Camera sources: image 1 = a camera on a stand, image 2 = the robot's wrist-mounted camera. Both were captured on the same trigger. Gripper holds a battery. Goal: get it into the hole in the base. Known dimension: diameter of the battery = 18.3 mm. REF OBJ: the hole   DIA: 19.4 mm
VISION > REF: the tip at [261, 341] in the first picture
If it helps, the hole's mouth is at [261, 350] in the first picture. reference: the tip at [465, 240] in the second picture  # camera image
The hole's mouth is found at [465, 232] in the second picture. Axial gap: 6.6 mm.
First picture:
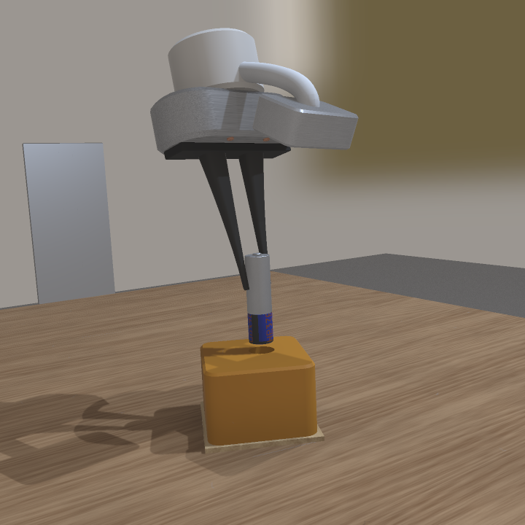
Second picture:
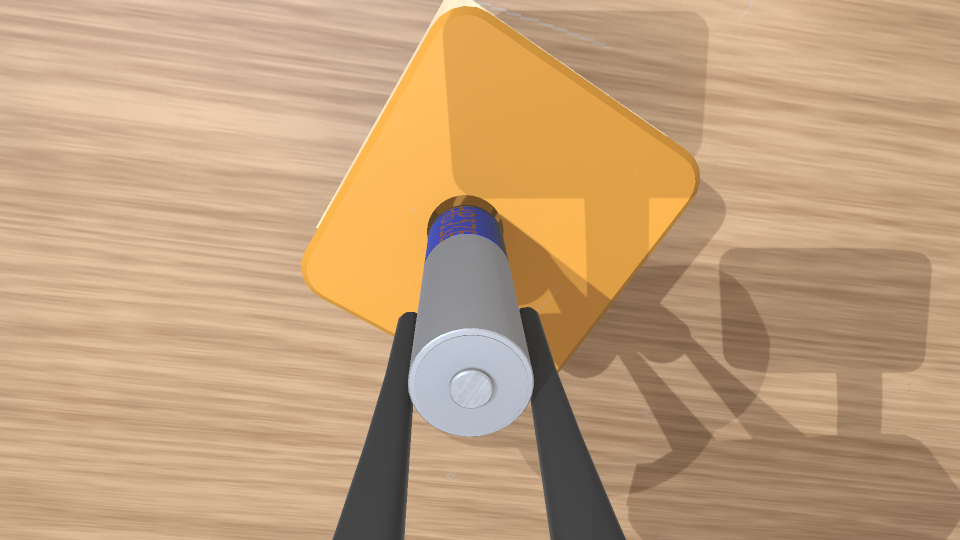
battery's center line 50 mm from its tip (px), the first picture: [257, 275]
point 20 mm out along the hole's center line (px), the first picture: [260, 323]
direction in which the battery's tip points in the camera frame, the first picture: [0.05, 0.99, 0.14]
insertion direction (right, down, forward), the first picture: [0.05, 0.99, 0.14]
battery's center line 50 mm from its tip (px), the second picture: [469, 337]
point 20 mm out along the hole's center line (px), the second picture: [466, 260]
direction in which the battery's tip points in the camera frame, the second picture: [-0.03, -0.37, 0.93]
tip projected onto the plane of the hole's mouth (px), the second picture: [465, 232]
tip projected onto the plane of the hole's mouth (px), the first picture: [261, 350]

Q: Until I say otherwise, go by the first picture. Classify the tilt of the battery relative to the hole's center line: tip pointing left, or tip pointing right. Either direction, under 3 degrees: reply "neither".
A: neither

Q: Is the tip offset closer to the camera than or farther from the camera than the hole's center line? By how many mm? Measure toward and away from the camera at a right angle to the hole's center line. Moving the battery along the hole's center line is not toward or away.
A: 0 mm

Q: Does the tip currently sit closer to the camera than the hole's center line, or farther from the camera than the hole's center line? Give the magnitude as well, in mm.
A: 0 mm
